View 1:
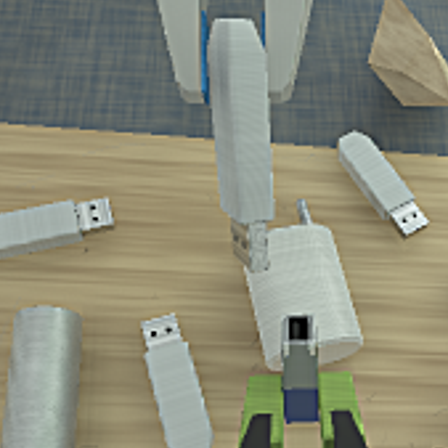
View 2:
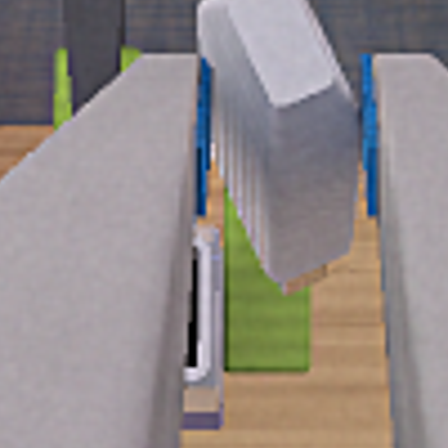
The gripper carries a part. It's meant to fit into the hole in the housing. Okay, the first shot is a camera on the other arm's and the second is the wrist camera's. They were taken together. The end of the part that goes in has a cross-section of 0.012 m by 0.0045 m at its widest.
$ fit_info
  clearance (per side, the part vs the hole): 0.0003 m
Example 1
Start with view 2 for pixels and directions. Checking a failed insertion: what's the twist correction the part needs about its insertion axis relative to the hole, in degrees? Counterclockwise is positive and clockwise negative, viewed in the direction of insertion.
-24°

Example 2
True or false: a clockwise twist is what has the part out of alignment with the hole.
False

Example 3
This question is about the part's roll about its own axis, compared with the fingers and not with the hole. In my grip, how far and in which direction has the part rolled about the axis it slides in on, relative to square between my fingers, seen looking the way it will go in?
24° counterclockwise

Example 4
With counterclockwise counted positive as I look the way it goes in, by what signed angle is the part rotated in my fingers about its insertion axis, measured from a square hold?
24°

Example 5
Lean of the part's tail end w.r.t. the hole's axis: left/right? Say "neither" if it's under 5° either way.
neither

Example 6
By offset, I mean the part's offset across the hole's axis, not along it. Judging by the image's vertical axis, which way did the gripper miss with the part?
Up

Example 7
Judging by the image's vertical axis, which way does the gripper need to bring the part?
Down

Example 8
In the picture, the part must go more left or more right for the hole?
More left

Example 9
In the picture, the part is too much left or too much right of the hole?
Too much right
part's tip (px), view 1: [250, 262]
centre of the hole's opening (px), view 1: [298, 328]
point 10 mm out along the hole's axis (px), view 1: [297, 293]
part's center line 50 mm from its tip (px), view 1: [233, 32]
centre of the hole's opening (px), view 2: [173, 306]
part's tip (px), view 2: [279, 230]
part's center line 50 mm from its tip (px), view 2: [280, 53]
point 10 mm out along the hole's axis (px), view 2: [168, 283]
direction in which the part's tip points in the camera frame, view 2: [0.00, 0.35, 0.94]
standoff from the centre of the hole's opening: 20 mm
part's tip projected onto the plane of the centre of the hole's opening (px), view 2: [280, 280]
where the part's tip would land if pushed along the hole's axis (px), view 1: [255, 335]

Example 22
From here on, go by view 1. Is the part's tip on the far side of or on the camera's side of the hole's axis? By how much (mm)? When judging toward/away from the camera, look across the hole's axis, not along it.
camera's side, 2 mm

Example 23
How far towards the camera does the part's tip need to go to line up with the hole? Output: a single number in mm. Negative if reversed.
-2

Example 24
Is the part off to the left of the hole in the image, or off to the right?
It's off to the left.
